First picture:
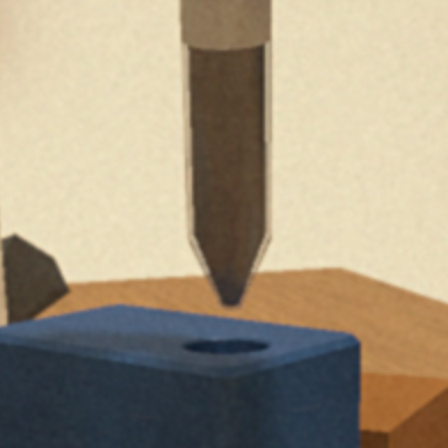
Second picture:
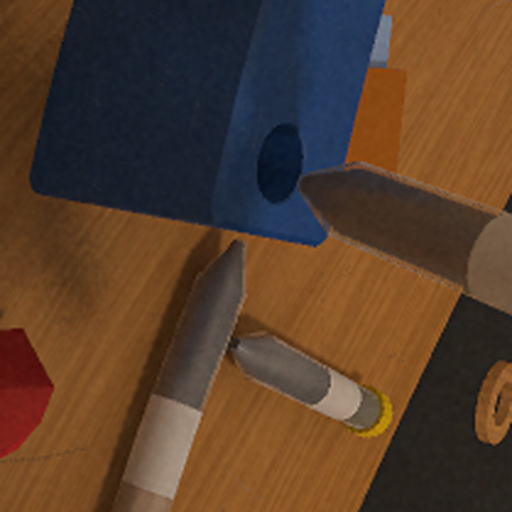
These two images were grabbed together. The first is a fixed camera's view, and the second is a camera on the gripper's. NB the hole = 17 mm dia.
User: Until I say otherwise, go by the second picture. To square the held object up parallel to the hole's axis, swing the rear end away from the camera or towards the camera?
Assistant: away
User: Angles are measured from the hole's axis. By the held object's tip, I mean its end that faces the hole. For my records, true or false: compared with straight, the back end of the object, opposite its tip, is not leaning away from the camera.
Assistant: True
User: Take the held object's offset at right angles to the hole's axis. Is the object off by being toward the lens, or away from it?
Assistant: Toward the lens, 3.1 mm.
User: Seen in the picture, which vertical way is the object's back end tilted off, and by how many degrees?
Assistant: Down, 8°
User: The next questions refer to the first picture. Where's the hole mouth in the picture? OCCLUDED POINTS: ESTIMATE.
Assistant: (226, 345)
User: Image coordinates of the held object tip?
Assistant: (230, 306)
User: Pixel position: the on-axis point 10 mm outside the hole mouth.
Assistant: (225, 294)
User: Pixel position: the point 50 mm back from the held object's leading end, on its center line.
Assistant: (226, 47)
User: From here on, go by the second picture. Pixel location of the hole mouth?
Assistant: (282, 164)
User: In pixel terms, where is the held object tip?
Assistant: (303, 183)
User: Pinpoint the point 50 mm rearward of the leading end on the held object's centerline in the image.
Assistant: (490, 255)
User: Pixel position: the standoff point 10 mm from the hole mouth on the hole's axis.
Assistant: (320, 169)
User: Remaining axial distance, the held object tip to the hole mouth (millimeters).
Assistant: 8.4 mm
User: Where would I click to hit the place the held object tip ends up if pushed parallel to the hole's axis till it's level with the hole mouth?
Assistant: (271, 178)
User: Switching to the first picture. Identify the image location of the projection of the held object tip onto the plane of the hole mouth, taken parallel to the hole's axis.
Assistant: (231, 349)
